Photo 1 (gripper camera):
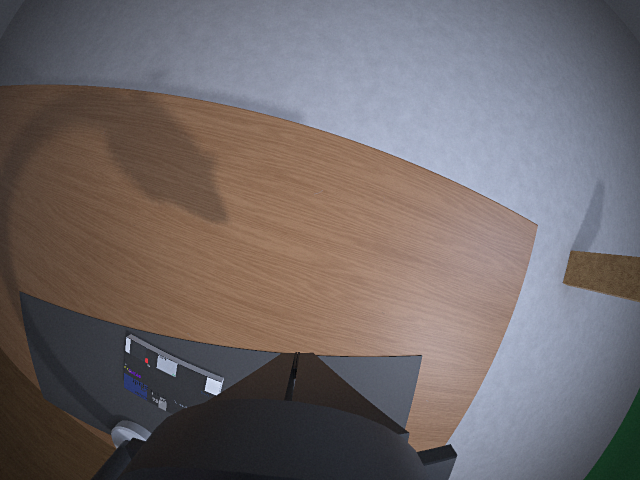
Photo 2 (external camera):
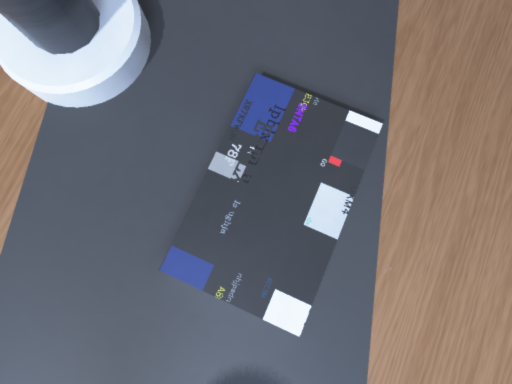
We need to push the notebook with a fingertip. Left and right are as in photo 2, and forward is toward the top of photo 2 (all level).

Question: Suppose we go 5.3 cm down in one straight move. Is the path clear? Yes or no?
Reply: Yes
